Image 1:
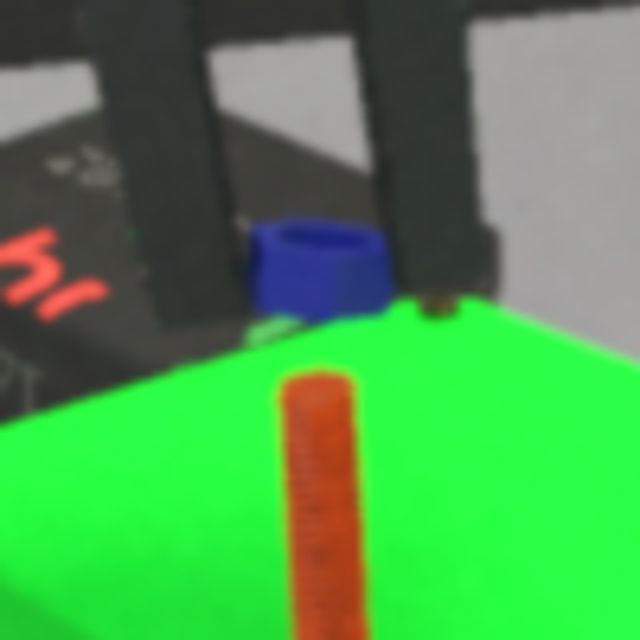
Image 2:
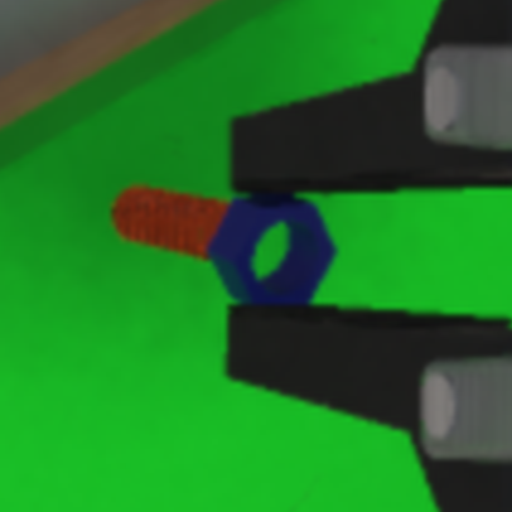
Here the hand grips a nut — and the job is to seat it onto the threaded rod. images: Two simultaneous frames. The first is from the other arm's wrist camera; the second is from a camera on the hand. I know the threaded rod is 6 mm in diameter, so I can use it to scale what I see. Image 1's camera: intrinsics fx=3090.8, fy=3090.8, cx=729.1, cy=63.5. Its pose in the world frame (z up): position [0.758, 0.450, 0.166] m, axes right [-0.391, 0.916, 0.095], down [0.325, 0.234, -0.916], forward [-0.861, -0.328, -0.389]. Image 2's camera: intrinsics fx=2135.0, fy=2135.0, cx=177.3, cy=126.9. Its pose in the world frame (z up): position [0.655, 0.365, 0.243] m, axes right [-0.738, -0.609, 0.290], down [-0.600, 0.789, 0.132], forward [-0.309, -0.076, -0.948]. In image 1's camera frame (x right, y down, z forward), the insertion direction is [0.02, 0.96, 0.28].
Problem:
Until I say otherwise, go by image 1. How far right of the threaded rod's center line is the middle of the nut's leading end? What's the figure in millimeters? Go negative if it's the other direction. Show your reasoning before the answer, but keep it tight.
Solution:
Leading end at [317, 306], threaded rod at [316, 383]
Gap along the axis ≈ 5.9 mm
Pushed straight on, it lands at [321, 382]
Its miss has a component of 4.8 px right
Scale that way ≈ 13.9 px/mm
Offset = 4.8 / 13.9 = 0.3 mm
So: 0.3

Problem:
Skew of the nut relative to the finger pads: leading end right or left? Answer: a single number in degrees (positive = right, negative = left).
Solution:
-14

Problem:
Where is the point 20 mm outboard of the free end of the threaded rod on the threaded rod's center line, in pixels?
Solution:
[301, 120]

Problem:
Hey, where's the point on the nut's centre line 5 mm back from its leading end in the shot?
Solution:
[323, 239]

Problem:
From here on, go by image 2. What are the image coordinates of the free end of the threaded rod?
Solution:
[227, 233]

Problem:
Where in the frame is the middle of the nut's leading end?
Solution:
[256, 243]

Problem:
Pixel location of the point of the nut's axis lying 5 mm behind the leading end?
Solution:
[285, 257]

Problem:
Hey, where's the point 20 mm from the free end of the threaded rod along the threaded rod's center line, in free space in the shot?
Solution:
[332, 256]

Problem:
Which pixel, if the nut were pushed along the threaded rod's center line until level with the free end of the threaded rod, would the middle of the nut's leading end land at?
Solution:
[227, 236]
